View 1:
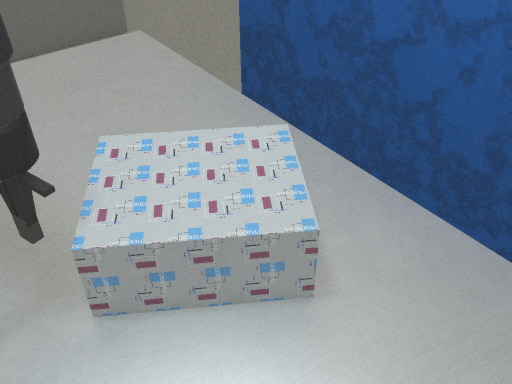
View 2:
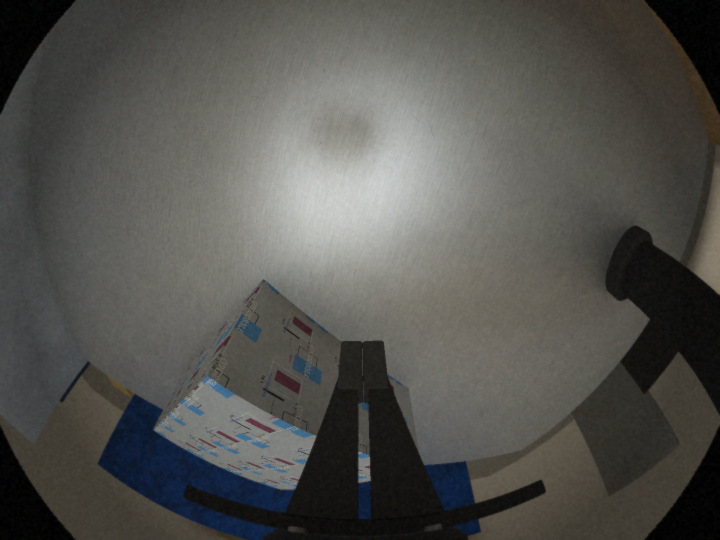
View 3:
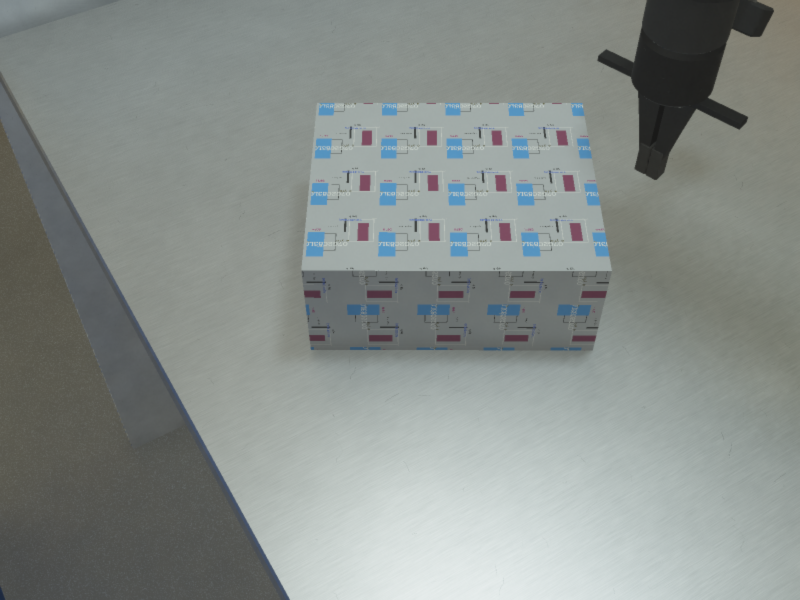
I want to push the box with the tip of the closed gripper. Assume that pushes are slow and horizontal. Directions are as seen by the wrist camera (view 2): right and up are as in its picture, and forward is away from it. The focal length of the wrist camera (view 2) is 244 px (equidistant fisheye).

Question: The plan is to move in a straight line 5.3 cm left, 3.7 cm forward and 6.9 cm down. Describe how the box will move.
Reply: It slides along with almost no turn.
